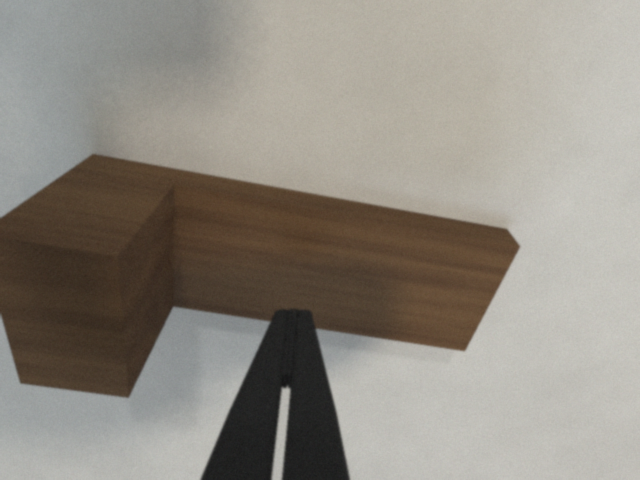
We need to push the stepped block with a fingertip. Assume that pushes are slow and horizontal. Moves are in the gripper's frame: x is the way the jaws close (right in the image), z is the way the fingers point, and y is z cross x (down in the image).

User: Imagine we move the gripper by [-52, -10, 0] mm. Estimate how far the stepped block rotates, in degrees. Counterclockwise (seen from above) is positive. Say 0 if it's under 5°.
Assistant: 0
